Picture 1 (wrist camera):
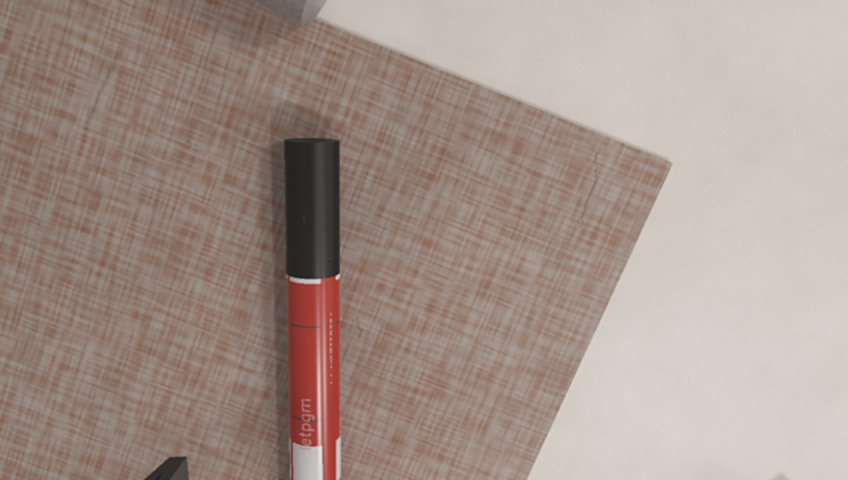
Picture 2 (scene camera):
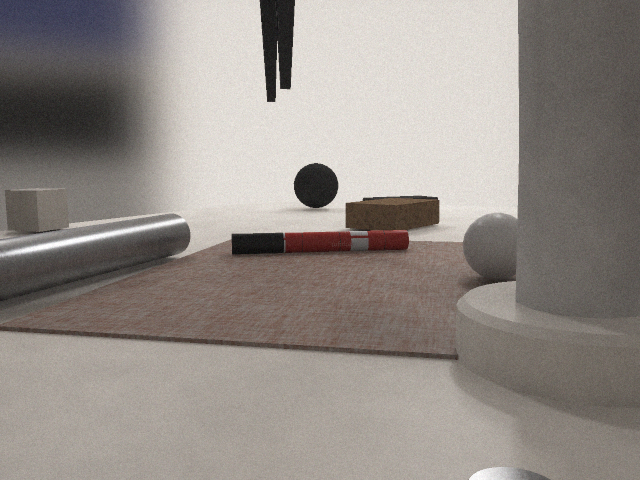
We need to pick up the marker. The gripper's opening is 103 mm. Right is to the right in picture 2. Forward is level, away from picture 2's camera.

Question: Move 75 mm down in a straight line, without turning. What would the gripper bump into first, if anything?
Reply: Nothing
